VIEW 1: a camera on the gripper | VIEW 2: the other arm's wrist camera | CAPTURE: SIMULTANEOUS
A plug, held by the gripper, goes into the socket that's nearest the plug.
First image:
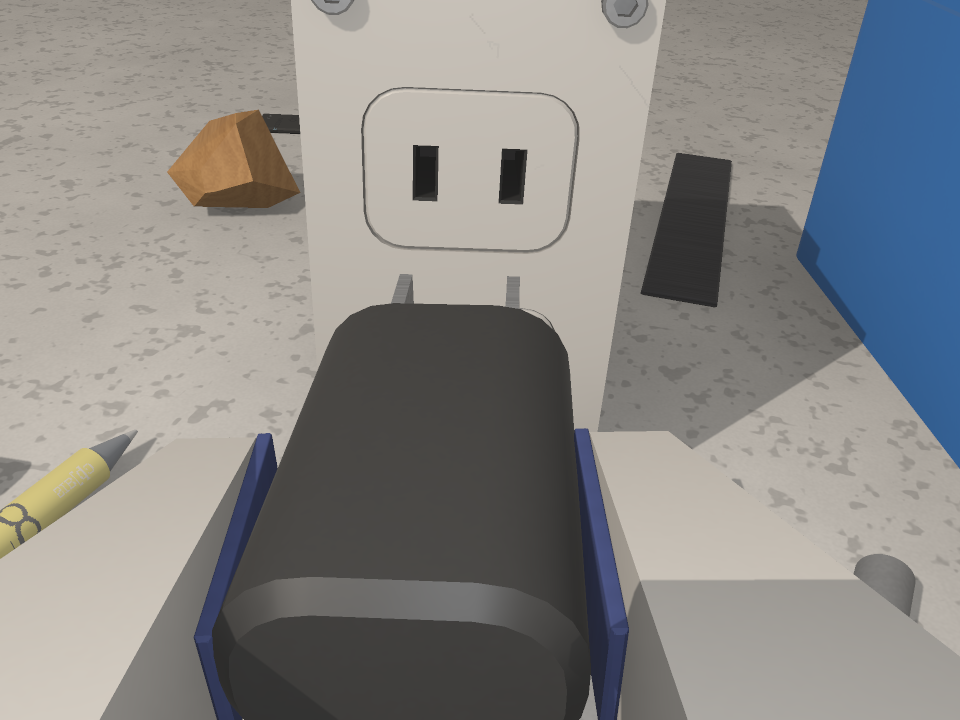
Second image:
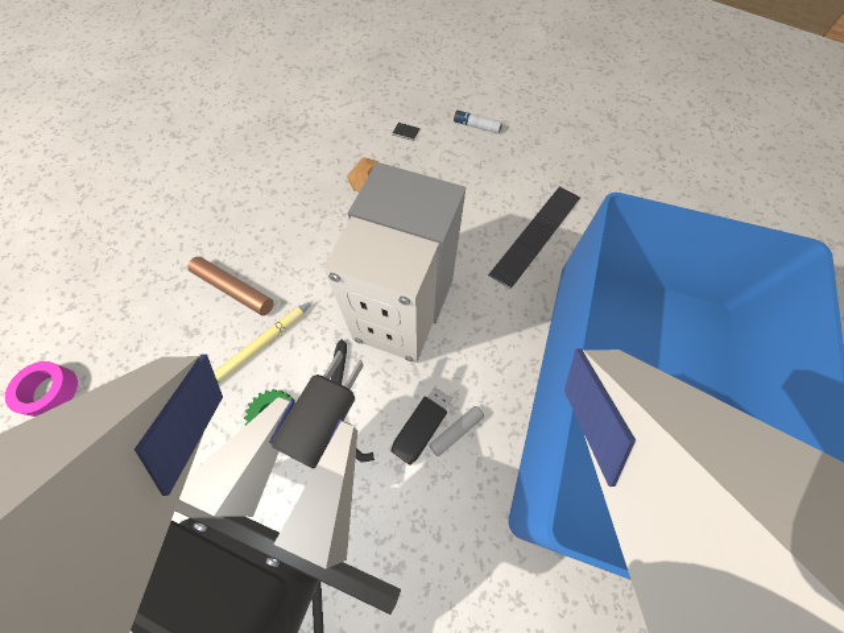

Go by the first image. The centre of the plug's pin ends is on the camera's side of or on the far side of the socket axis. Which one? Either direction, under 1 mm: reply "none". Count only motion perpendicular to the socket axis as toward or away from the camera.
Far side

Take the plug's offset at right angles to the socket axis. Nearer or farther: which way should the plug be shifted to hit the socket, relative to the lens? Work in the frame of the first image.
Nearer

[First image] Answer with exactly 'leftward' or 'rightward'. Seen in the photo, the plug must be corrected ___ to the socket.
rightward

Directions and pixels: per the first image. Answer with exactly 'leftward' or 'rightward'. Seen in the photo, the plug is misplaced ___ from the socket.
leftward

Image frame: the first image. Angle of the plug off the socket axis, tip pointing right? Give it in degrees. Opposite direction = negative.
+4

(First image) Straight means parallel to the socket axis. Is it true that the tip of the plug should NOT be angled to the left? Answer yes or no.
no

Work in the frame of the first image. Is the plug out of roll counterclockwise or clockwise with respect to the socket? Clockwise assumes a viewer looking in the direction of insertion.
Counterclockwise

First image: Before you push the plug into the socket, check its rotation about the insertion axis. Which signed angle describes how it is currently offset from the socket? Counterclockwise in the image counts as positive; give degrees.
+3°

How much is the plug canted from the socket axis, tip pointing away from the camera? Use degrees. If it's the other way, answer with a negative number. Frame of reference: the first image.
+3
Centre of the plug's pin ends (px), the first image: x=460, y=297
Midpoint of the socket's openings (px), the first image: x=469, y=175
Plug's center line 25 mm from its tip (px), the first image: x=441, y=416
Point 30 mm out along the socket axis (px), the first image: x=471, y=274
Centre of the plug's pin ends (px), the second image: x=351, y=357
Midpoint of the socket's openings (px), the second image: x=374, y=309
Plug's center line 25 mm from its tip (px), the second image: x=327, y=399
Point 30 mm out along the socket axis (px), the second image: x=351, y=357
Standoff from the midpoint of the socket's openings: 0.0288 m
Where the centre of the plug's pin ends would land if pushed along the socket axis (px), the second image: x=373, y=311
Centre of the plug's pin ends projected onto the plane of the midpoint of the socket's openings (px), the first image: x=460, y=199

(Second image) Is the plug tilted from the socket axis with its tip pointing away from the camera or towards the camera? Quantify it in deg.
2° away

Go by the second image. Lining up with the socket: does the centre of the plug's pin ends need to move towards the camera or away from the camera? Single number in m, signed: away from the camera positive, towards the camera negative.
-0.0040

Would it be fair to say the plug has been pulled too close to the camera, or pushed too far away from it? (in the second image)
pushed
